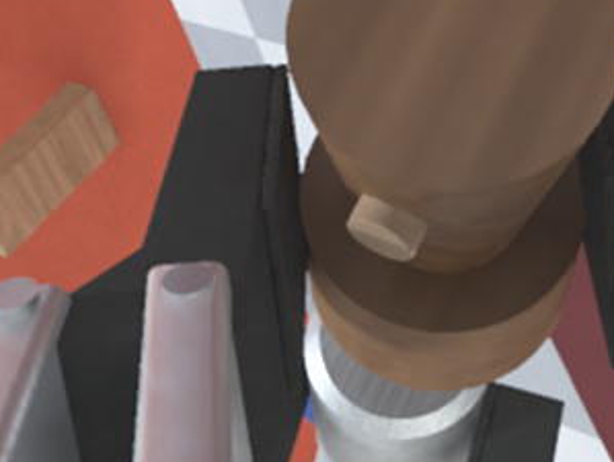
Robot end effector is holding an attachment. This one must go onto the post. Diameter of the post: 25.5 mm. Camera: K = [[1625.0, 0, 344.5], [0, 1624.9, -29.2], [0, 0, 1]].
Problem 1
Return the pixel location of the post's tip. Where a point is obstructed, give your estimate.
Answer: (399, 339)
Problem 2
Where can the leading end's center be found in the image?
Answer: (438, 263)
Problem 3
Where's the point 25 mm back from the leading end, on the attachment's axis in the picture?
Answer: (444, 177)
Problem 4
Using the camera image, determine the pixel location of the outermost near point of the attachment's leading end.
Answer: (433, 392)
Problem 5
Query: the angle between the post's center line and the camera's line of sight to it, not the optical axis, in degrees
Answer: 19
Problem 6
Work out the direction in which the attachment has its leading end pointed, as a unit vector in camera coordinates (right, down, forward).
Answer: [0.02, 0.52, 0.85]
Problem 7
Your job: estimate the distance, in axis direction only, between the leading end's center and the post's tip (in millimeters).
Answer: 26.6
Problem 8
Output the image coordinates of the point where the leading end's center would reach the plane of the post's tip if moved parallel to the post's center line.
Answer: (433, 336)
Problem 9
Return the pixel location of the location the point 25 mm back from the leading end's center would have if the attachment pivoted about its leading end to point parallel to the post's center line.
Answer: (444, 177)
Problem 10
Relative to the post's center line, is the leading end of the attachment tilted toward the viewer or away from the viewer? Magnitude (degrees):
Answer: 0°
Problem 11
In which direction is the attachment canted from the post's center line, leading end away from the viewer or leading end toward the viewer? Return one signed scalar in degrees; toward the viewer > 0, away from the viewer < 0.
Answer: 0
